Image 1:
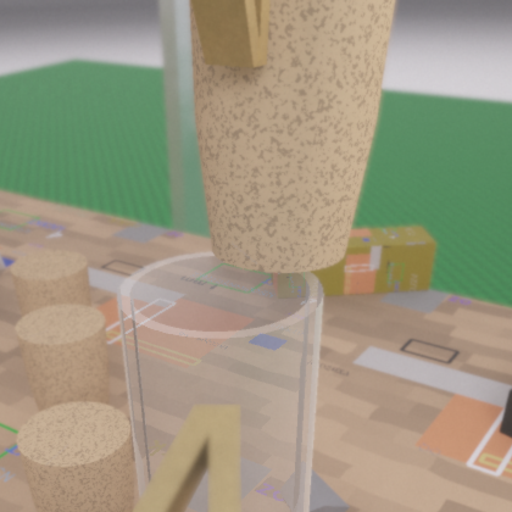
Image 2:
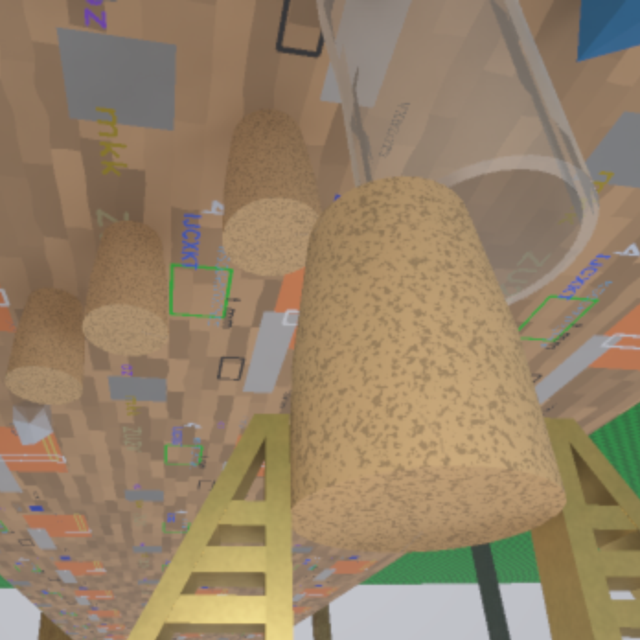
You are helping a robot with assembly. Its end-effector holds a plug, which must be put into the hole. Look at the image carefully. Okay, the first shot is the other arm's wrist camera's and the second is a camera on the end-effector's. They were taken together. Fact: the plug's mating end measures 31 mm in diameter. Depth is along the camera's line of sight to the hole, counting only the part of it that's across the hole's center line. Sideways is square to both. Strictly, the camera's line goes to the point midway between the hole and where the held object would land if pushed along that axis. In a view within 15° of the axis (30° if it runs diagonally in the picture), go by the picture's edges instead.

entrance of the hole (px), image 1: [219, 289]
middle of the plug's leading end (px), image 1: [278, 249]
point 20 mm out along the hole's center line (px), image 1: [217, 173]
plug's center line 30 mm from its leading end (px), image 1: [287, 71]
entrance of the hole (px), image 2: [477, 251]
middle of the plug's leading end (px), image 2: [386, 244]
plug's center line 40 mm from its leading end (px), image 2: [414, 476]
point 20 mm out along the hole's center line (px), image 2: [504, 350]
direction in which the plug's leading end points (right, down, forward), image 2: [0.01, -0.90, 0.43]
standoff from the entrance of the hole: 2.1 mm
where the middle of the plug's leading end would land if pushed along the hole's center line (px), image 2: [385, 234]
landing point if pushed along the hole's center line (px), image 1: [278, 259]

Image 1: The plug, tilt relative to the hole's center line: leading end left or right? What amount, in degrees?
left, 1°

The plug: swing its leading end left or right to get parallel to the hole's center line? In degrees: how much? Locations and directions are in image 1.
right, 1°

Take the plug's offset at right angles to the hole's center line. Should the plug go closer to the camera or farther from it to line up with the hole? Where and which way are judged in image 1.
Closer

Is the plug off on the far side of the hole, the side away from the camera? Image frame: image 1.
Yes

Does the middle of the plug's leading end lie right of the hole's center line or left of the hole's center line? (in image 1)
right

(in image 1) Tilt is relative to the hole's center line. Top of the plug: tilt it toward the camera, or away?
Toward

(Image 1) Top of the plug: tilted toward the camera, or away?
Away

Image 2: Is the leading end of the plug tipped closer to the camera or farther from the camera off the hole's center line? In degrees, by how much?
farther, 1°

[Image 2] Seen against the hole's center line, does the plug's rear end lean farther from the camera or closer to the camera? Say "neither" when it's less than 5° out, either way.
neither
